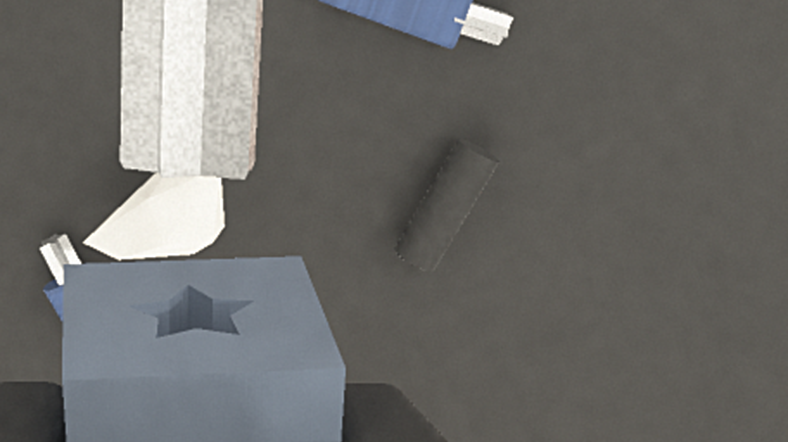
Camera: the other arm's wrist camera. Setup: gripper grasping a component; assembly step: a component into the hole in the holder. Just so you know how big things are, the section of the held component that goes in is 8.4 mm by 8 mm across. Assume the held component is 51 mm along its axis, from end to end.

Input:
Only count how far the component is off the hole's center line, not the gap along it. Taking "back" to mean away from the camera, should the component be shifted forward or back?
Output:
back
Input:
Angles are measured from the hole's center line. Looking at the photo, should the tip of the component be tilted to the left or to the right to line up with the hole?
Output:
To the right.
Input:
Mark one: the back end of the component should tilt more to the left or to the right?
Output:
left
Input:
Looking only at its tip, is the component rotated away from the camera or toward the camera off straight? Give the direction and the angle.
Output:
Toward the camera, 12°
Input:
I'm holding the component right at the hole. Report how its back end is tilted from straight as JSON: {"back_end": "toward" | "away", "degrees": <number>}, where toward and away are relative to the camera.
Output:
{"back_end": "away", "degrees": 12}
